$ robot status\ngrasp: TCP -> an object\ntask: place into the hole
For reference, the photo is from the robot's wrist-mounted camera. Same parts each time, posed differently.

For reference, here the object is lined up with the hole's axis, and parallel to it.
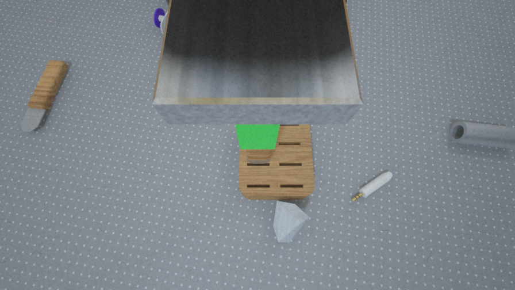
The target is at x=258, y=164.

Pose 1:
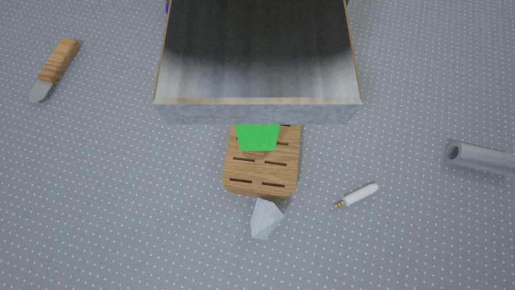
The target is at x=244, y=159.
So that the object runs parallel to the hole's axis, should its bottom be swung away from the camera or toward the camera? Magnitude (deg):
3° toward

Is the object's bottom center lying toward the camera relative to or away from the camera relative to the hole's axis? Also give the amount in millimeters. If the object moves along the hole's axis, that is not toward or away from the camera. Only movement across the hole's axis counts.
2.3 mm toward

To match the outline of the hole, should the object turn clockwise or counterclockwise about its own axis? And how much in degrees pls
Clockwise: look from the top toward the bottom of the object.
2° counterclockwise

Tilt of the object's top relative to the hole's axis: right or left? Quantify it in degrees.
3° right
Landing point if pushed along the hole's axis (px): x=253, y=160

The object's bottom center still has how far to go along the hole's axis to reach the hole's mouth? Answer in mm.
Can't tell exactly at this size: probably 0 to 19 mm. A closer look would settle it.

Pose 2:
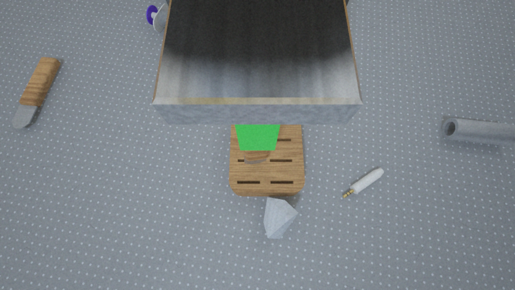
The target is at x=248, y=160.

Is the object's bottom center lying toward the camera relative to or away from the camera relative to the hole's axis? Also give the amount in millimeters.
4.2 mm toward

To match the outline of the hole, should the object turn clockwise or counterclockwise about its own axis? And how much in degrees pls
9° clockwise

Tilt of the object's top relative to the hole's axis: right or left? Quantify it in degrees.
2° right
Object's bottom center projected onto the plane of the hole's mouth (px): x=255, y=163

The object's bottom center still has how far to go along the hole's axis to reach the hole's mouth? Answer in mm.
Can't tell exactly at this size: probably 0 to 16 mm. A closer look would settle it.

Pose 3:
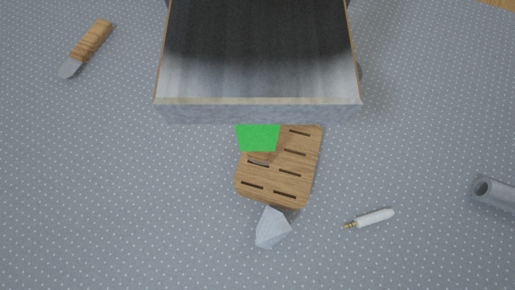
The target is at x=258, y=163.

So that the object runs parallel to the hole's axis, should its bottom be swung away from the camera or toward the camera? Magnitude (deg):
0°

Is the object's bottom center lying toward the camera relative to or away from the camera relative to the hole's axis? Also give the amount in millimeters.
0.0 mm

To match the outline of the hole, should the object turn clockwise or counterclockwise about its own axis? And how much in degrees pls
0°

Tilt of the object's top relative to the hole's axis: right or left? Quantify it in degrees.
0°
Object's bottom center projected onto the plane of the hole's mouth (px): x=258, y=163

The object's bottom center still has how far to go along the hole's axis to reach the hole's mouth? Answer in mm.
Can't tell exactly at this size: probably 0 to 14 mm. A closer look would settle it.

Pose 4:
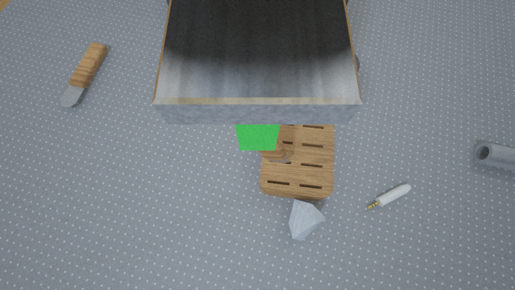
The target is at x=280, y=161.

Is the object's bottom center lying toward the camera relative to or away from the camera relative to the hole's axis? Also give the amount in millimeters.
4.9 mm toward

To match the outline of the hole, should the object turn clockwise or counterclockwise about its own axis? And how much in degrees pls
0°

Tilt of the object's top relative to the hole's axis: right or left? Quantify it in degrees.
14° left
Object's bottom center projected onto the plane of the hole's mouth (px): x=279, y=166

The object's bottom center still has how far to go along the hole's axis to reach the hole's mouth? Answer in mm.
Can't tell exactly at this size: probably 1 to 28 mm. A closer look would settle it.

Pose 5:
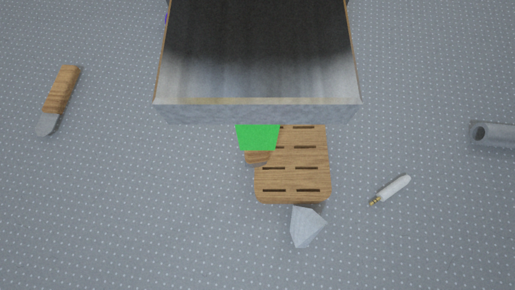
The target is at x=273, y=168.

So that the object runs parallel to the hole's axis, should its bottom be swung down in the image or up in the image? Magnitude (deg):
3° up

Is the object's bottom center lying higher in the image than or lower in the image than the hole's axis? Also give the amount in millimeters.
0.8 mm higher

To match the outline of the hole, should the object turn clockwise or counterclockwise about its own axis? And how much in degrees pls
9° clockwise

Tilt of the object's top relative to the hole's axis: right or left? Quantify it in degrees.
3° right
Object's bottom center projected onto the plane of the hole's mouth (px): x=255, y=167

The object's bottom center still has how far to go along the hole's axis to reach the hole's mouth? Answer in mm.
Can't tell exactly from nearly end-on: probably 0 to 15 mm. A look from the side would help.

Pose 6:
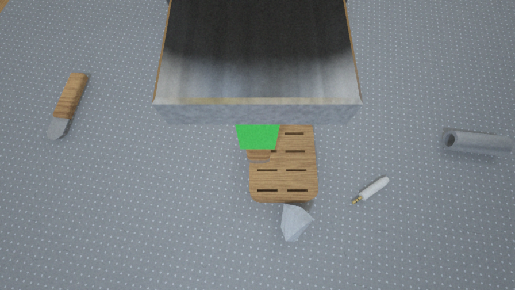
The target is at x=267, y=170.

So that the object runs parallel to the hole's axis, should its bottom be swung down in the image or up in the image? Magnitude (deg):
0°

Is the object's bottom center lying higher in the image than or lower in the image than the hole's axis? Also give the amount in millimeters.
0.1 mm higher

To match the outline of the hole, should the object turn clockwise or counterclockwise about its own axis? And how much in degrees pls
0°

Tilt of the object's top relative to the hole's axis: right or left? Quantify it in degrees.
0°
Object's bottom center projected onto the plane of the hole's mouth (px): x=258, y=170

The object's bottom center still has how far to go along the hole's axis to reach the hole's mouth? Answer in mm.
Can't tell exactly from nearly end-on: probably 17 to 45 mm. A look from the side would help.

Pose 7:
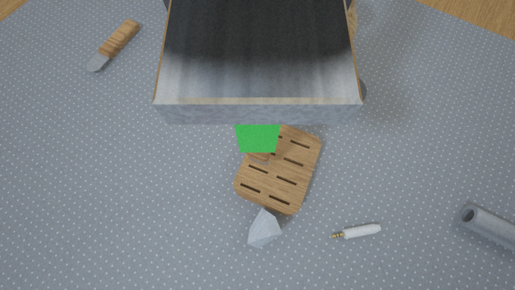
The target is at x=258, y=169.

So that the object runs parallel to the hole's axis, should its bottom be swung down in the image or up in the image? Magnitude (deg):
0°

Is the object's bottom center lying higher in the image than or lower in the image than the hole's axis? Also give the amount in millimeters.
0.5 mm higher

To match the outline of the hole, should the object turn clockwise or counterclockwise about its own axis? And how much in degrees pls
0°

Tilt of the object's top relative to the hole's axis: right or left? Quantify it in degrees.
0°
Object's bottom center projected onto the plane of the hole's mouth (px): x=258, y=168

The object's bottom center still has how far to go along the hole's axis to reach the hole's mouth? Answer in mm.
Can't tell exactly from nearly end-on: probably 10 to 37 mm. A look from the side would help.
